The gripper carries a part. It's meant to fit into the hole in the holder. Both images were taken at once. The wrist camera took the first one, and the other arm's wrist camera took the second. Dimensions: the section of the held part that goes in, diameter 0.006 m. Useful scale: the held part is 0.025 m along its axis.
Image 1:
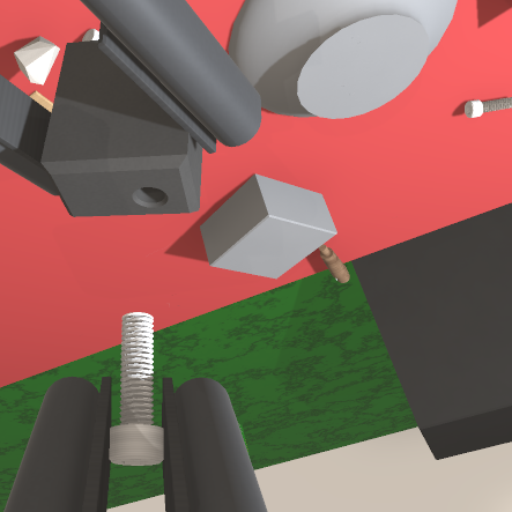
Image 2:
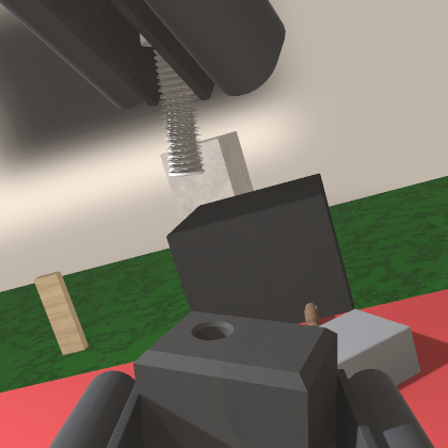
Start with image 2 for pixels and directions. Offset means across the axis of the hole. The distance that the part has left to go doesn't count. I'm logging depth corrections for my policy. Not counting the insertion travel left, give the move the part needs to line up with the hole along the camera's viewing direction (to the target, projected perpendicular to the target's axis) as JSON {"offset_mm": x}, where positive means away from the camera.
{"offset_mm": 2.7}

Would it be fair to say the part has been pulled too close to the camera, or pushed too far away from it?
pulled

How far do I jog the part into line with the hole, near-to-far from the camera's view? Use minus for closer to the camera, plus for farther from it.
+2.7 mm

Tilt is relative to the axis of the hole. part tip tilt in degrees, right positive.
2.2

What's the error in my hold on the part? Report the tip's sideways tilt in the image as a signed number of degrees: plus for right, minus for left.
2.2°

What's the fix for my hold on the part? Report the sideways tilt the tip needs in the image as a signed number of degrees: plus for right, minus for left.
-2.2°

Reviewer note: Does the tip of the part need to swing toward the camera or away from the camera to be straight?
The tip needs to swing 5.2° away from the camera.

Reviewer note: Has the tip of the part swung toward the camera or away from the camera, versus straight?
The tip has swung 5.2° toward the camera.

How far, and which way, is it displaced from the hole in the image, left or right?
2.3 mm left
